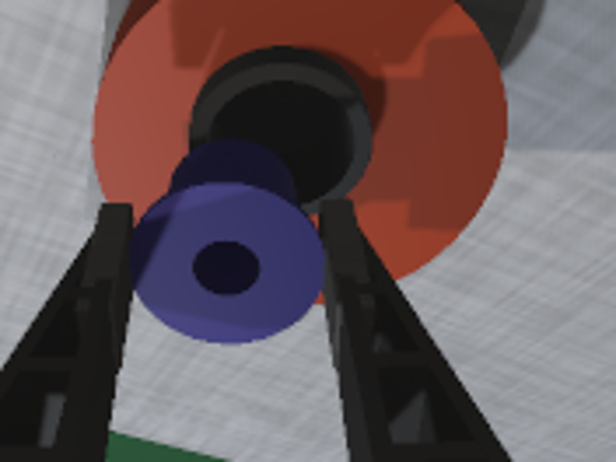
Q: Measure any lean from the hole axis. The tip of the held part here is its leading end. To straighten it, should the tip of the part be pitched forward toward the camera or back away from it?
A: The tip should be pitched forward toward the camera.
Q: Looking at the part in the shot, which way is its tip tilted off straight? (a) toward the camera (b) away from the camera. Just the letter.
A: b
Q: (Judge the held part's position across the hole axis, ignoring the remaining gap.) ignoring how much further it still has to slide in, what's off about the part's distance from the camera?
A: it's too far
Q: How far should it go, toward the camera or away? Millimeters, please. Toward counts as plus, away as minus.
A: +5.8 mm
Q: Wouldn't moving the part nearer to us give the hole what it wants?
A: Yes
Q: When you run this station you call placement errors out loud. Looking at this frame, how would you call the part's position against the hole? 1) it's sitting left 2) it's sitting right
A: 1
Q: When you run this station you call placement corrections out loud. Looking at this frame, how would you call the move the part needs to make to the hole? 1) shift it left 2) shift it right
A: 2
